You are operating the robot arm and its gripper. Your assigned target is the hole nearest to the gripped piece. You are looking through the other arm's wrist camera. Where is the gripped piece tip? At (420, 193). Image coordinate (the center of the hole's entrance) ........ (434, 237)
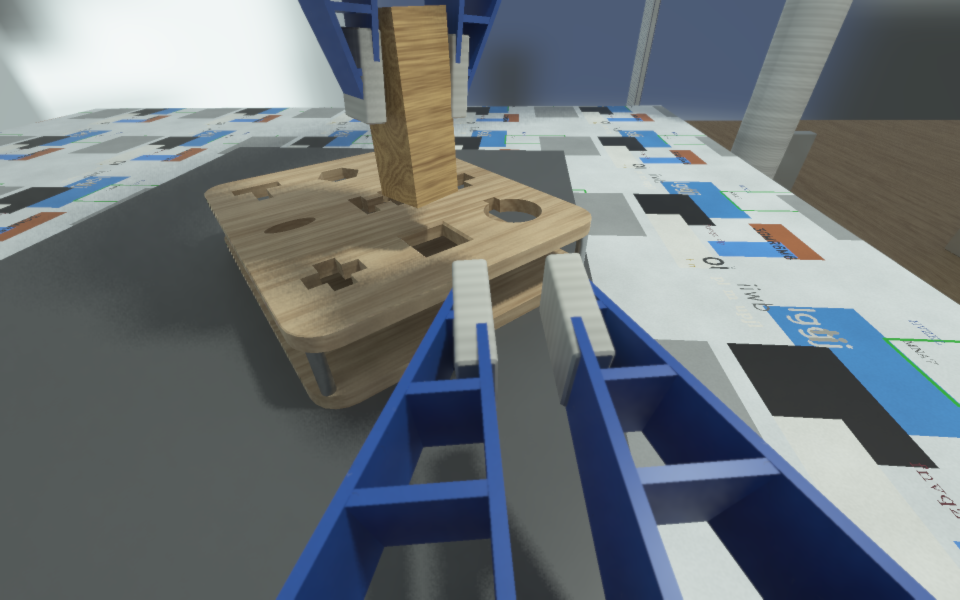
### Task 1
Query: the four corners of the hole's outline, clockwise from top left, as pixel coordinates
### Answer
(399, 236), (442, 222), (470, 239), (426, 255)

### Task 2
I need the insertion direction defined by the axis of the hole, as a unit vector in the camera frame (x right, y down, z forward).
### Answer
[0.02, 0.80, 0.60]

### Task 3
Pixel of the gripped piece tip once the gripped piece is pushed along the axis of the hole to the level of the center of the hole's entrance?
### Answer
(424, 234)

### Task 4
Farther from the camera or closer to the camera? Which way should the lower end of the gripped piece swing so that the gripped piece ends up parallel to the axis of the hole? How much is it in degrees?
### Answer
0°

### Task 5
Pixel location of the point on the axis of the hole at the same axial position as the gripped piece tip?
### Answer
(431, 195)

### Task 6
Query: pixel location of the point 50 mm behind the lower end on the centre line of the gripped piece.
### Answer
(400, 36)

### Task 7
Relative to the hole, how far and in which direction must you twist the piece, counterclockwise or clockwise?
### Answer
Twist it 10° clockwise.

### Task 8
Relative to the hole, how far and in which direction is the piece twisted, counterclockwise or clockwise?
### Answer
It's twisted 10° counterclockwise.

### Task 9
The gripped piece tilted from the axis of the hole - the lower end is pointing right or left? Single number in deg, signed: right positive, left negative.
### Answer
1

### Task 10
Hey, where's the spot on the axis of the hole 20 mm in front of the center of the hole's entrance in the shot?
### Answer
(430, 189)

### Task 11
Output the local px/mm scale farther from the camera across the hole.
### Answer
1.1

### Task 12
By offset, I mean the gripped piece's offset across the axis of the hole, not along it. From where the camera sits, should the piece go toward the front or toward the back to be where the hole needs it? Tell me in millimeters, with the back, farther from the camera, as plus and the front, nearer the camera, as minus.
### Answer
-3.6 mm

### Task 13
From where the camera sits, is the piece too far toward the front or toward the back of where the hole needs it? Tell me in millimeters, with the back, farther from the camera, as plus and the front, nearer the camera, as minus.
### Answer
+3.6 mm

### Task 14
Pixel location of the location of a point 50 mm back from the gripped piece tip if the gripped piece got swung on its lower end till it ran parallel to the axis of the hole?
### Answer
(402, 36)

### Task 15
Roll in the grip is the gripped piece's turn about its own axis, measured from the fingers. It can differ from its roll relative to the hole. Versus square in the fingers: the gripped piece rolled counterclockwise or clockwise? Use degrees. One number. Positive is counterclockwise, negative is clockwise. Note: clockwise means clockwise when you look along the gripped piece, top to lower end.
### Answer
10

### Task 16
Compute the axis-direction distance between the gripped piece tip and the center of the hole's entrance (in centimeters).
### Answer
1.75 cm
